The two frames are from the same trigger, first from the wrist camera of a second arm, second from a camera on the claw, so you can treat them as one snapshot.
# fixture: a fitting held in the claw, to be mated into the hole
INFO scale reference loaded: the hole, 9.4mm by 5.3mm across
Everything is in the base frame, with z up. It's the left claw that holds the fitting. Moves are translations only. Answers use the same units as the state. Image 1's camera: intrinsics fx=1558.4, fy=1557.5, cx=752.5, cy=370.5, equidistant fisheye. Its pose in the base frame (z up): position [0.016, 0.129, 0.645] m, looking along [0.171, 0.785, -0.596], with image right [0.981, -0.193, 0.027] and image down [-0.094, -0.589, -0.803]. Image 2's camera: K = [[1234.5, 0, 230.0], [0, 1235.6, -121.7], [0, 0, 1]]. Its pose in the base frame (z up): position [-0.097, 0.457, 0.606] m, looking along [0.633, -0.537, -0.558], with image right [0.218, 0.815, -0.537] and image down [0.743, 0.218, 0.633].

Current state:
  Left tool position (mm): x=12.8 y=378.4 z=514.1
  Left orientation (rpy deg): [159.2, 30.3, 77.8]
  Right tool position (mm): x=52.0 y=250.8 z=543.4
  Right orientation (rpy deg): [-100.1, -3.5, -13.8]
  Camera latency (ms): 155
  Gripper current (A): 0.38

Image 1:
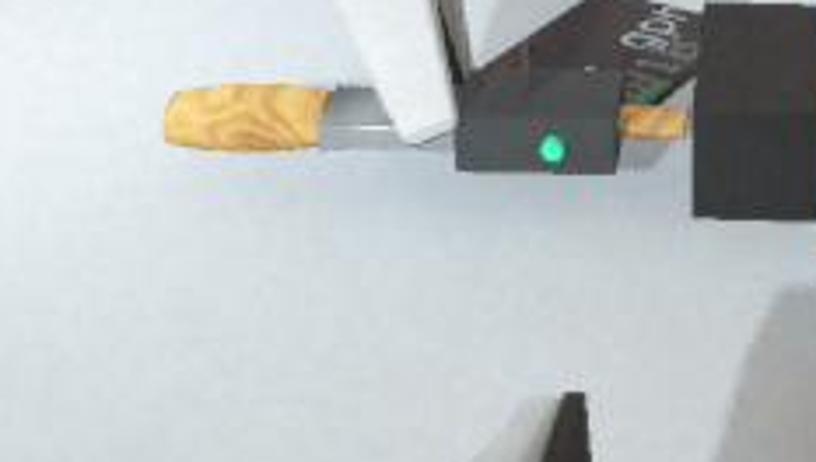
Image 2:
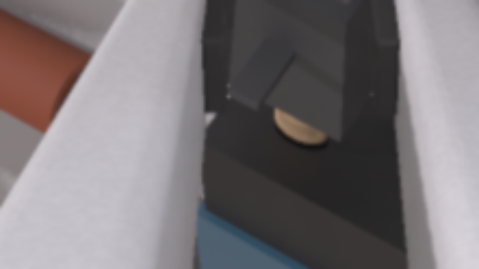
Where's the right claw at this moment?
x=52.0 y=250.8 z=543.4
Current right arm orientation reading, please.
[-100.1, -3.5, -13.8]
